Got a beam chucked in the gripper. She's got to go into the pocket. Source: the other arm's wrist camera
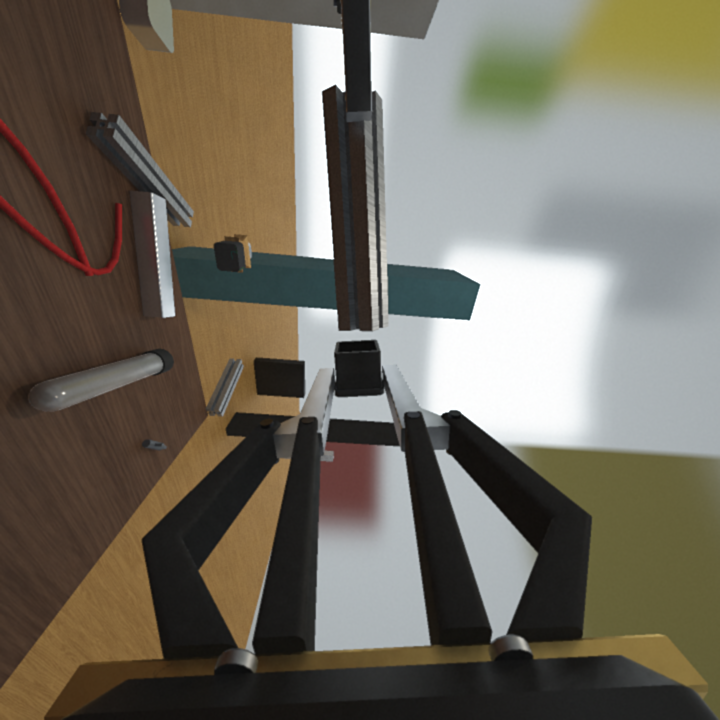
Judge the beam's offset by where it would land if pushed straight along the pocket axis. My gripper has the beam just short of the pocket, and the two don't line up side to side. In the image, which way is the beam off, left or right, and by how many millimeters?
Right, 4.4 mm
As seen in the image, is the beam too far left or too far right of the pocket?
Too far right
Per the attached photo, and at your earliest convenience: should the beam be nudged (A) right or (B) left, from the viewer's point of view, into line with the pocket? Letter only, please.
B
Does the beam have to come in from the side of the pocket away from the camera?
No
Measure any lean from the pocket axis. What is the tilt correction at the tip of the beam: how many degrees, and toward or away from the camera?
5.5° away from the camera
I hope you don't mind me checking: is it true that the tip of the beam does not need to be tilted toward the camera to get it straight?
Yes
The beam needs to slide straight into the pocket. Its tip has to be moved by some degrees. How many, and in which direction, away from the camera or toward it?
5.5 degrees, away from the camera.
